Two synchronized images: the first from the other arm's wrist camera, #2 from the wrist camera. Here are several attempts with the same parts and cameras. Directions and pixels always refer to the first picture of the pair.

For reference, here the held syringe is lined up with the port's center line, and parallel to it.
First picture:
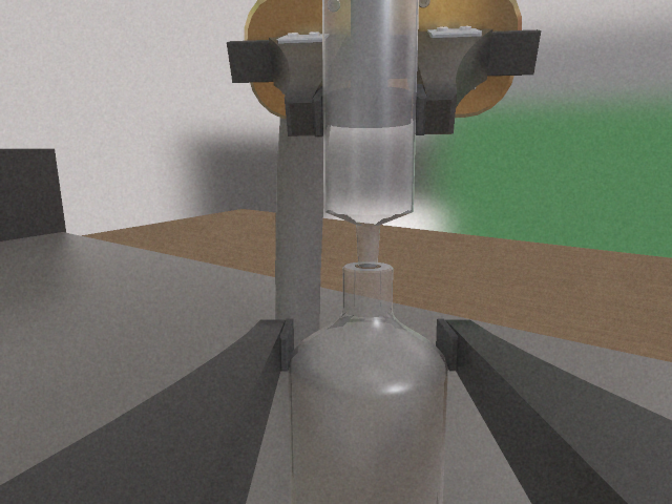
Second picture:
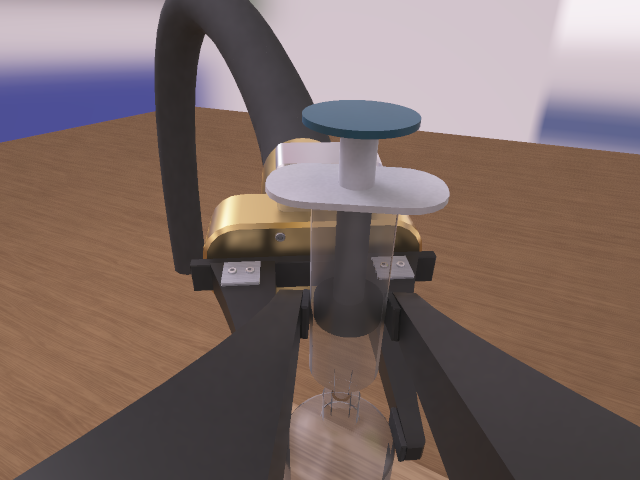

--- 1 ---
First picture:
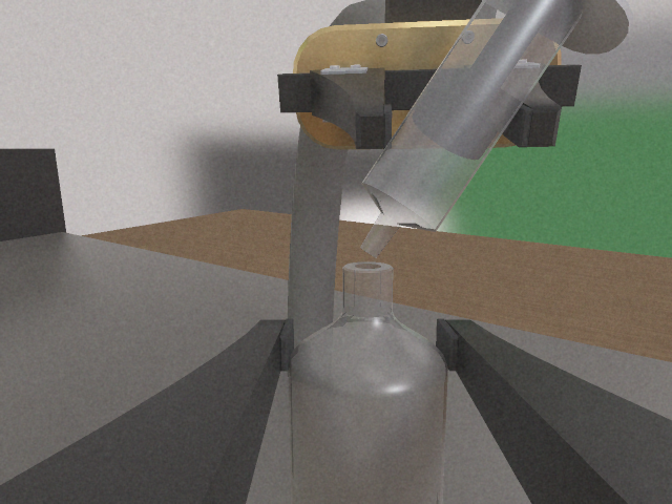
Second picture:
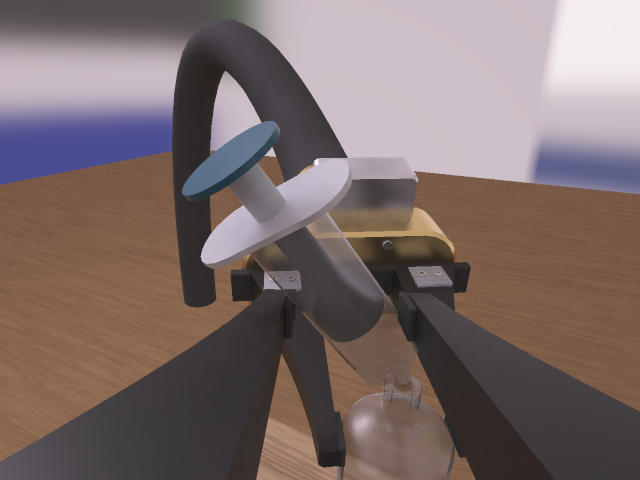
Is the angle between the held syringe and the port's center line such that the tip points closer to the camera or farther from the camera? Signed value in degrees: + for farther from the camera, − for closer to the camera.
-8
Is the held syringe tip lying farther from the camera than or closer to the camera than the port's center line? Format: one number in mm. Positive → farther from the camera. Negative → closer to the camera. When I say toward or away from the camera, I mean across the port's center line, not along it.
0
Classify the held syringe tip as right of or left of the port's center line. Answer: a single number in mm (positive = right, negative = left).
0
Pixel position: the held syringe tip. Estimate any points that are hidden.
(368, 253)

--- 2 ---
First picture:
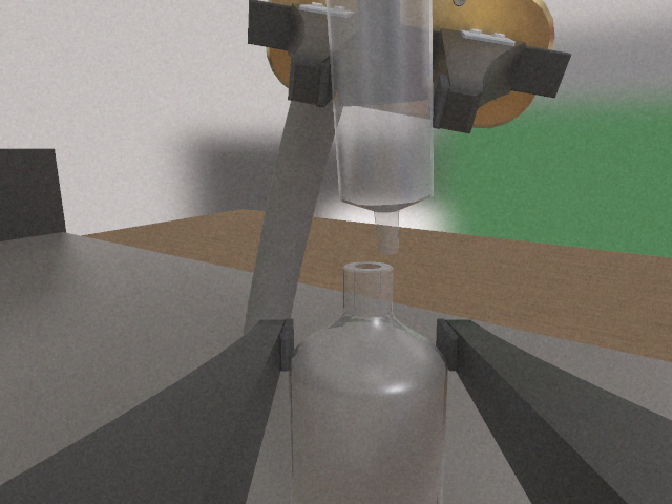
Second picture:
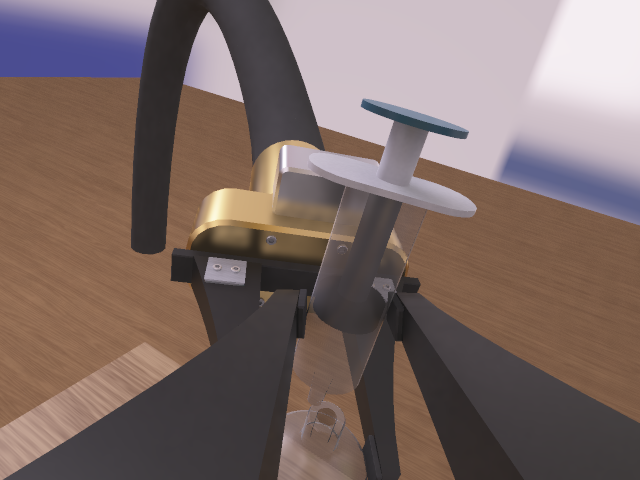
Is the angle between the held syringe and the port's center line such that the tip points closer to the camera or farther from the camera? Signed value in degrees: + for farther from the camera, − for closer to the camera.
+7
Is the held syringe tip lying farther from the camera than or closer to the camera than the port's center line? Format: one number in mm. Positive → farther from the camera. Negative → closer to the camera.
-2
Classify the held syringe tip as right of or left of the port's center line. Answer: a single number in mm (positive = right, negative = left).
+4
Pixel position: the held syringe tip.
(388, 251)

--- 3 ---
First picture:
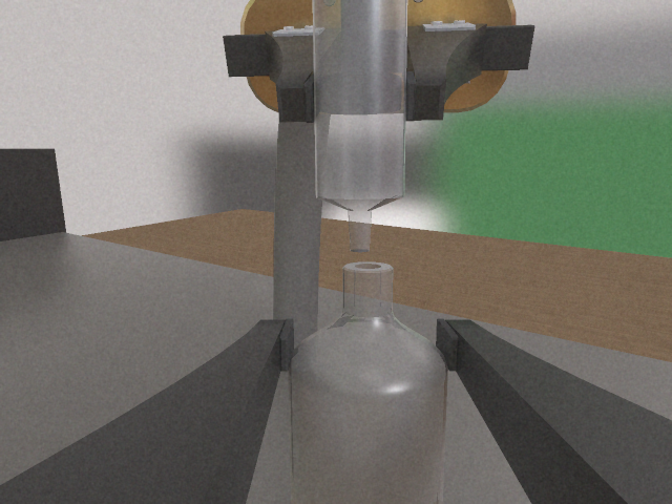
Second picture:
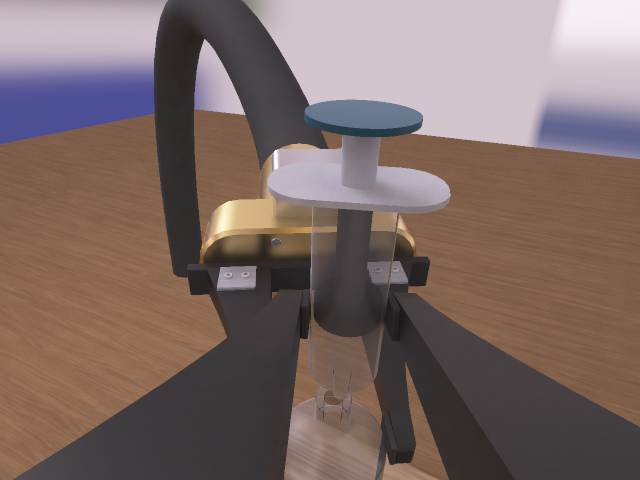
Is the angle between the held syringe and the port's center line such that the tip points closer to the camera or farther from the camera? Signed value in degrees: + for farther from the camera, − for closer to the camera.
0
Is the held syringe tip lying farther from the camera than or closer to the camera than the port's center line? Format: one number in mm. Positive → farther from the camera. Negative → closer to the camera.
+2
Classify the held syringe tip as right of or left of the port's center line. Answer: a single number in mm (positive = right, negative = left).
-2
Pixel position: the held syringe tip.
(359, 250)

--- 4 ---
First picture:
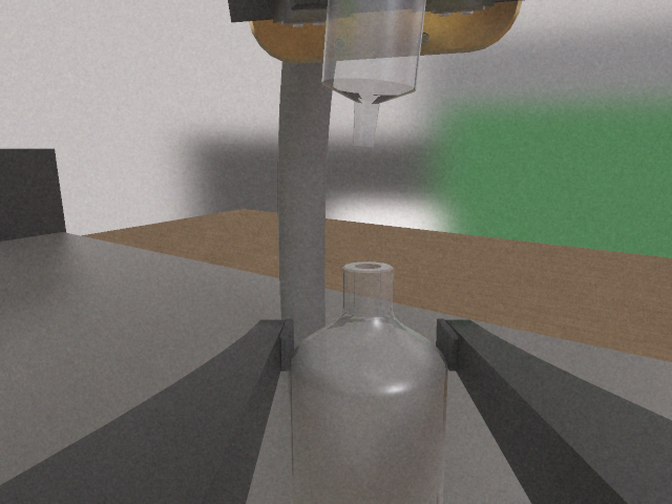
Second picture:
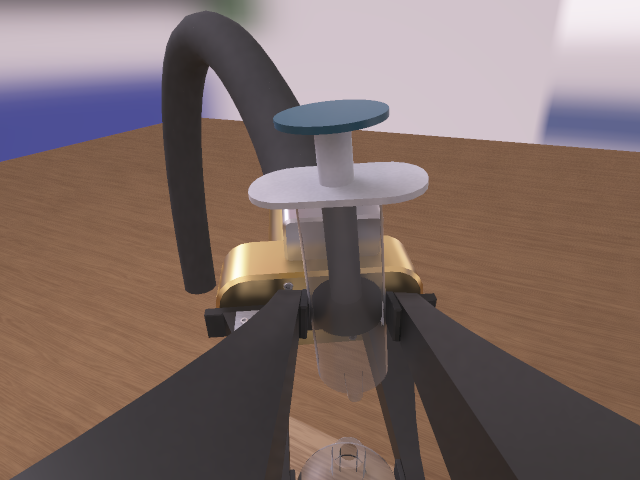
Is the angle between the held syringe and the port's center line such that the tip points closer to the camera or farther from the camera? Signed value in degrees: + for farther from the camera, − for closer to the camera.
+2
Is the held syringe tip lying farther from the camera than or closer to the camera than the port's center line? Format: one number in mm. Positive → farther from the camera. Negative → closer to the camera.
0
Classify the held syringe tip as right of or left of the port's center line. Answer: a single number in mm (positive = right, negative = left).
-1
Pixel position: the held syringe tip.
(362, 146)

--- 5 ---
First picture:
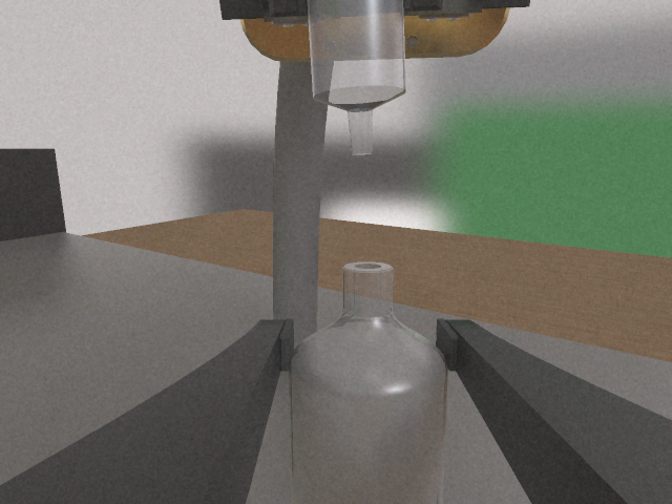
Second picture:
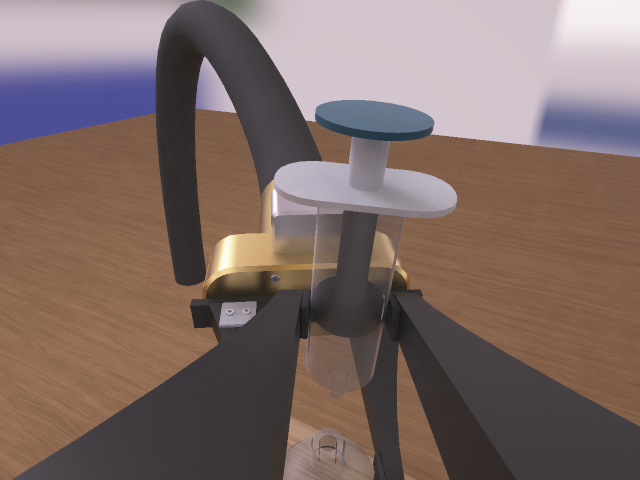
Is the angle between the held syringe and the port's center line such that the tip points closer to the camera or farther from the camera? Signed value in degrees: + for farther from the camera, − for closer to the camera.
0
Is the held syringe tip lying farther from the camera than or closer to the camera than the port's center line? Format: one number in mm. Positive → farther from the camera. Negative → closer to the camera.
0
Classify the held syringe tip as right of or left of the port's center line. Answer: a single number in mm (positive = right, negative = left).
-1
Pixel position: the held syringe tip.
(361, 154)
